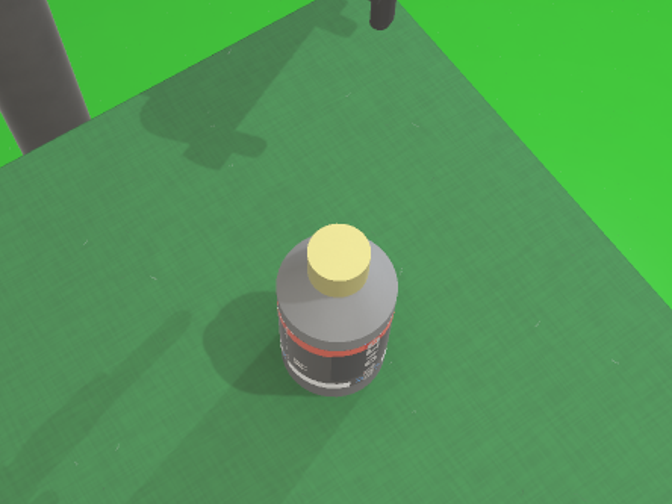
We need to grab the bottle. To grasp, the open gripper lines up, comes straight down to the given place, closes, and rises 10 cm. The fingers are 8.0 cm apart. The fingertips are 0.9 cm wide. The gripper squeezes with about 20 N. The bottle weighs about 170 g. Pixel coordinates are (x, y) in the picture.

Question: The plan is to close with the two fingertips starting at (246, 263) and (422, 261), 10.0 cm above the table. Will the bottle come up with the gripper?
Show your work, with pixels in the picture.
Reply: Way in: clear.
The fingers overlap it by 1.7 cm from their tips.
Width at the pads: 2.7 cm
Once gripped, the pads press on it about 10° from head-on.
Weight: about 170 g
Center of mass: (335, 312), 0.3 cm horizontally from the middle of where it's gripped
The pads can hold that.
Answer: Yes.
